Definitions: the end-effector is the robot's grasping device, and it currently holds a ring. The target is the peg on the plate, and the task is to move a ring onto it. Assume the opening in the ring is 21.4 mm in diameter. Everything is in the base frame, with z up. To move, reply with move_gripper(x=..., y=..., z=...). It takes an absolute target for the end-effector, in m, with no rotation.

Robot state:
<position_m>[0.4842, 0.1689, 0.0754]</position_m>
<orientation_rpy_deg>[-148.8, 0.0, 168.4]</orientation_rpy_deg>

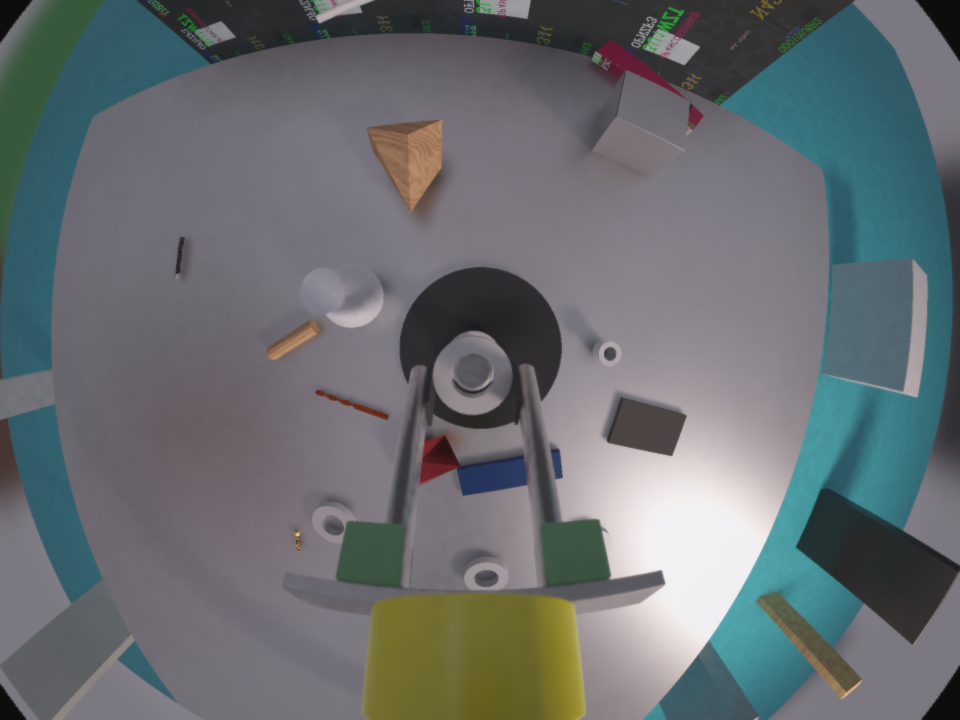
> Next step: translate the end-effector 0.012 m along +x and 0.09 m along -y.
move_gripper(x=0.4962, y=0.0789, z=0.0754)
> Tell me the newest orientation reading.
[-148.8, 0.0, 168.4]
